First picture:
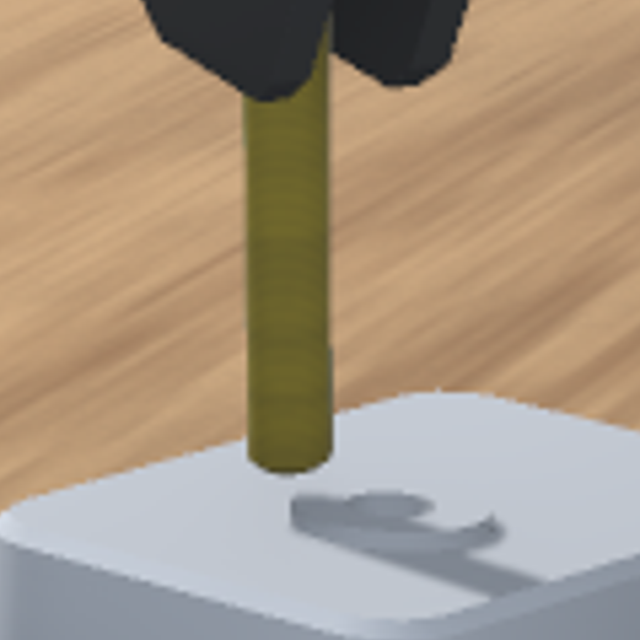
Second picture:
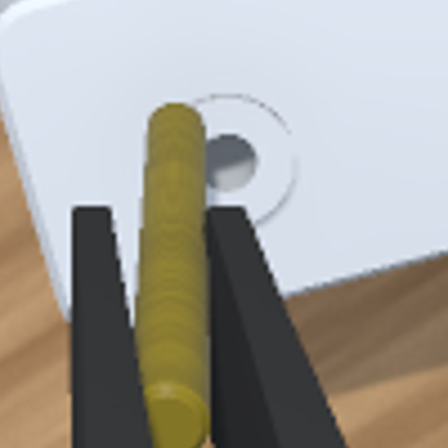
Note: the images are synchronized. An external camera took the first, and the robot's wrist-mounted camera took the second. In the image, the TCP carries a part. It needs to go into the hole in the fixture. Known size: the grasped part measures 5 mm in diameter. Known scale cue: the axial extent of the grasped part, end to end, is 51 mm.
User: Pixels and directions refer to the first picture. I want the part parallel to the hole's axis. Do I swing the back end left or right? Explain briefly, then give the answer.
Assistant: Leading end at (290, 464)
20 mm back along its center line: (286, 132)
If it were straight, that would be at (318, 126)
The difference has a component of 30.6 px left
At about 17.31 px/mm, that's 30.6 / 17.31 = 1.8 mm
Its back end leans asin(1.8 / 20) = 5° that way, so its leading end points right
So: Right
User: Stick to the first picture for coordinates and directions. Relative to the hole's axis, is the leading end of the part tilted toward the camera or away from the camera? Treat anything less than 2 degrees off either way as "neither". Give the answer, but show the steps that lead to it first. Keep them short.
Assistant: If it were straight, the part would be seen about 75° from end-on
It's seen about 71° from end-on
Its back end leans 75 - 71 = 4° toward the camera, so its leading end points away from the camera
So: Away
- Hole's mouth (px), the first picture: (391, 504)
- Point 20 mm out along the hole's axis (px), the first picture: (422, 167)
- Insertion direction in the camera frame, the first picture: [-0.02, 0.89, 0.45]
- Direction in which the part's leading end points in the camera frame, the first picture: [0.08, 0.86, 0.50]
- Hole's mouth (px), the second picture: (227, 163)
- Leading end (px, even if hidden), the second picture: (176, 127)
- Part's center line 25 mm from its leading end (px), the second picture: (173, 246)
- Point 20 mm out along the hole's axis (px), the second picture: (261, 257)
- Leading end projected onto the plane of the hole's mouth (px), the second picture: (173, 119)
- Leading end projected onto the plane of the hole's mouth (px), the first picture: (287, 496)
